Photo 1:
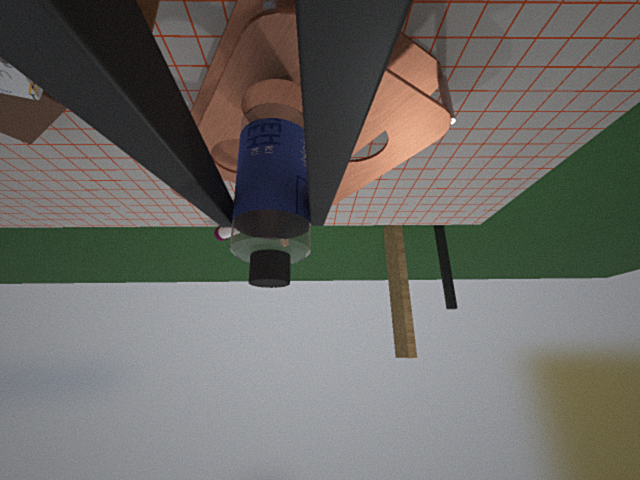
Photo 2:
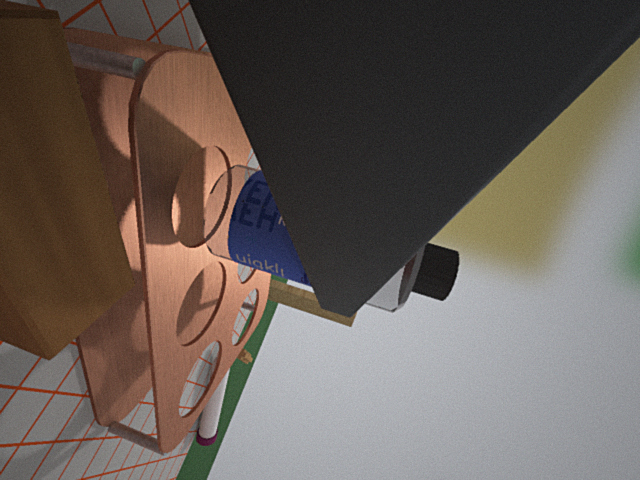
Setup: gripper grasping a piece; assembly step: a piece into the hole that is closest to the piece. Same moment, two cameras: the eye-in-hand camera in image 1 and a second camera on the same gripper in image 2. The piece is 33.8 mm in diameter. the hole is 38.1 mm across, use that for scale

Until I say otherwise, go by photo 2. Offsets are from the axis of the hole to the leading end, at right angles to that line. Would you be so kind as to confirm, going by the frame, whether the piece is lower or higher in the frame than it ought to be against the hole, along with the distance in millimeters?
Lower, 2.0 mm
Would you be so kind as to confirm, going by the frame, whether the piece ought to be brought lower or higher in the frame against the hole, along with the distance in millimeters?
Higher, 2.0 mm
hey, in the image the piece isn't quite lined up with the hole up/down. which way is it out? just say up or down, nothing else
down
